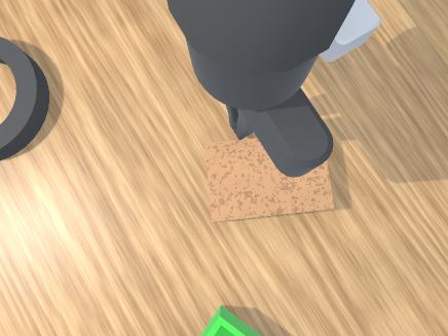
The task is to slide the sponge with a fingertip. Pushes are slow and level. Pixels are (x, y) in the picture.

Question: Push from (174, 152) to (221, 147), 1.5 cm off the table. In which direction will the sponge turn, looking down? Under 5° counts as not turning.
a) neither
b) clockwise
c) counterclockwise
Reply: b
